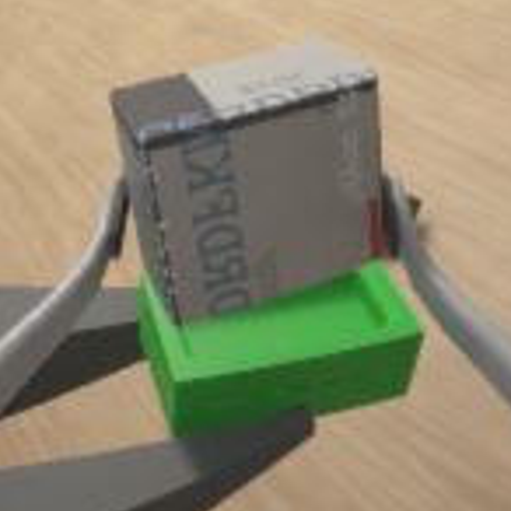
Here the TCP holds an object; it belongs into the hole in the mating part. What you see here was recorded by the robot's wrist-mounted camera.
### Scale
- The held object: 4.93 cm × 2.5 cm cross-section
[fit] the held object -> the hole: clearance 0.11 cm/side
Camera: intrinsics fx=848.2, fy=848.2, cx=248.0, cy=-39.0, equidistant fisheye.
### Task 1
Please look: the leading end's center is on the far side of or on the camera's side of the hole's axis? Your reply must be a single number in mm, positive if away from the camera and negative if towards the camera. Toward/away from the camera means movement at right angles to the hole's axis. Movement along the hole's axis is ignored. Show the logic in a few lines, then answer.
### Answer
Leading end at (263, 262), hole at (280, 302)
Gap along the axis ≈ 27.4 mm
Pushed straight in, it lands at (253, 345)
Its miss has a component of 45.6 px towards the camera
Scale that way ≈ 2.83 px/mm
Offset = 45.6 / 2.83 = 16.1 mm
Final answer: -16.1
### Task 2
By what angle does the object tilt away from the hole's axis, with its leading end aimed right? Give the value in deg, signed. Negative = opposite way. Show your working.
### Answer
Leading end at (263, 262)
30 mm back along its center line: (248, 145)
If it were straight, that would be at (275, 152)
The difference has a component of 28.1 px left
At about 4.95 px/mm, that's 28.1 / 4.95 = 5.7 mm
Its rear end leans asin(5.7 / 30) = 11° that way, so its leading end points right
Final answer: 11
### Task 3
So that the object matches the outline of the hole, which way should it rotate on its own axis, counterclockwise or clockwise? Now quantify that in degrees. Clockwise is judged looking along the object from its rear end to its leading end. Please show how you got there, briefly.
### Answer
Across its leading end, its midline runs from (156, 294) to (363, 229)
Matched to the hole, that would run from (154, 290) to (366, 233)
So it's rolled about 4° counterclockwise
Final answer: 4 degrees clockwise
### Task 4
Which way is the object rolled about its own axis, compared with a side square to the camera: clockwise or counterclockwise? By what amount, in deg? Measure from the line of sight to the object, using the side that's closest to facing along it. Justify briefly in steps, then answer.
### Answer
Across its leading end, its midline runs from (156, 294) to (363, 229)
Square to the camera, that would run from (152, 275) to (374, 247)
So it's rolled about 18° counterclockwise
Final answer: 18 degrees counterclockwise
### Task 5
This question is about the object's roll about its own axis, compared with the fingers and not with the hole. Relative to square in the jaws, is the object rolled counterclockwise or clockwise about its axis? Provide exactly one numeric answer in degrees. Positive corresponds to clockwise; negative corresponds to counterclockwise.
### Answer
-21
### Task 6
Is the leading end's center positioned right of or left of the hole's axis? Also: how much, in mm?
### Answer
5.0 mm left
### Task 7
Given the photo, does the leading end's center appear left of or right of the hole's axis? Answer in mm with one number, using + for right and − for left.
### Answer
-5.0
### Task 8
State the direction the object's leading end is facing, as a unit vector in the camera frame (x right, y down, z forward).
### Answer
[0.11, 0.95, 0.28]
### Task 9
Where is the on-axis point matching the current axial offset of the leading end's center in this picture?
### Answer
(291, 220)
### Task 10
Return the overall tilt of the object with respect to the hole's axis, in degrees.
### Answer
12
